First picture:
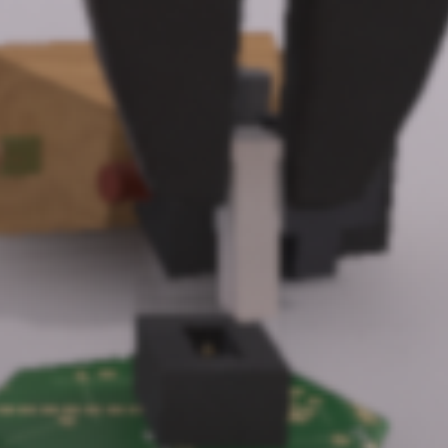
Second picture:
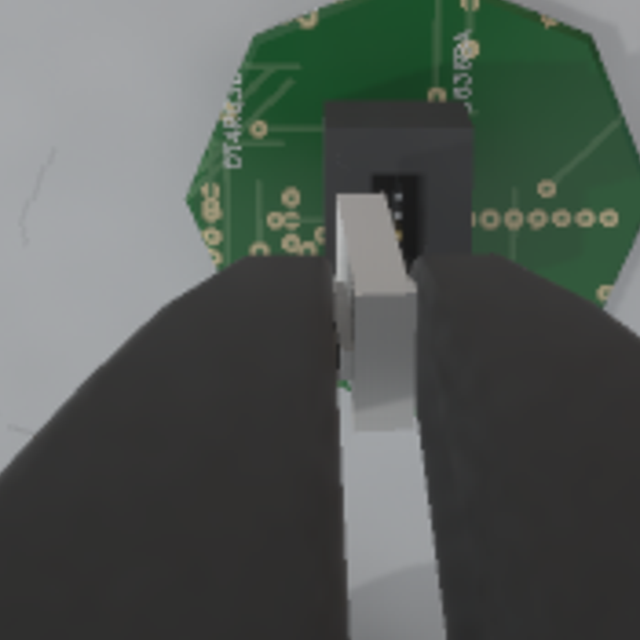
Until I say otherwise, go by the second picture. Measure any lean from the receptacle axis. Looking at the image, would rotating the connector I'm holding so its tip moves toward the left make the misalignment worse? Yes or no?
Yes

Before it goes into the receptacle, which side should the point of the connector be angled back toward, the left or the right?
It should be angled back toward the right.

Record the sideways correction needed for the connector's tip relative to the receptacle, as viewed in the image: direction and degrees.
Right, 3°

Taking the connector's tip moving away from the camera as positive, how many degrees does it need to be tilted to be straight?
6°

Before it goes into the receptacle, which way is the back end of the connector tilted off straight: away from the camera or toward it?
The back end is tilted 6° away from the camera.

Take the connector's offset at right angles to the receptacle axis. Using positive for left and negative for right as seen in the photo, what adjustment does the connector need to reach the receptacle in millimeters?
-3.9 mm

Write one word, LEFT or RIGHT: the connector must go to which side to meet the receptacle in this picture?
RIGHT

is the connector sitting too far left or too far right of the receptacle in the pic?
too far left
